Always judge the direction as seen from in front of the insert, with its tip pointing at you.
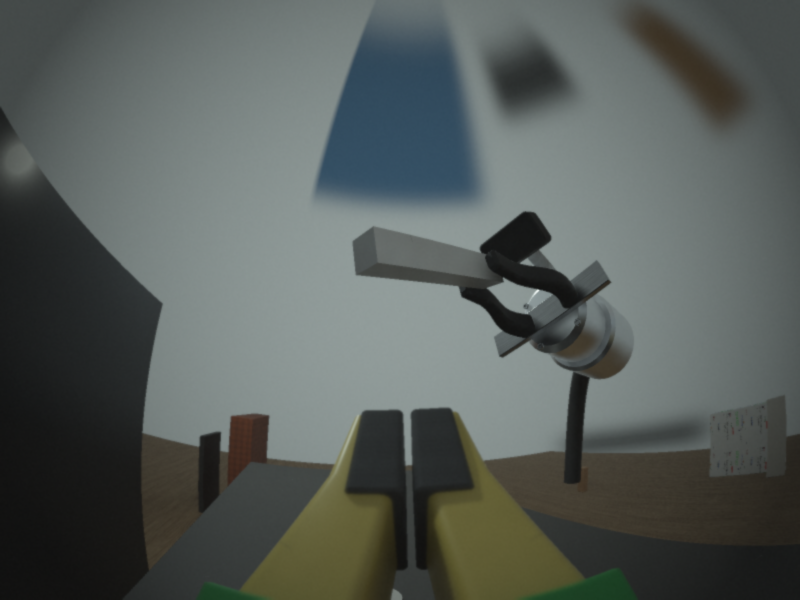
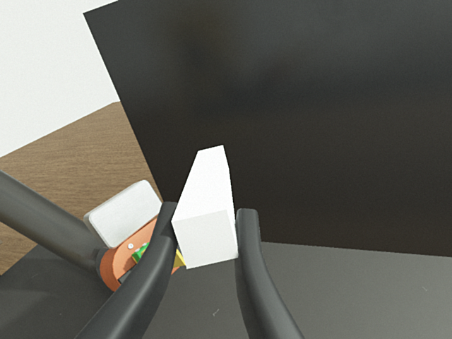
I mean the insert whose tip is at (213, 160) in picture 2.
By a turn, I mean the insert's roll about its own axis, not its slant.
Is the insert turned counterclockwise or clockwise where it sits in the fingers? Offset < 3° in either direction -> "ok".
Clockwise
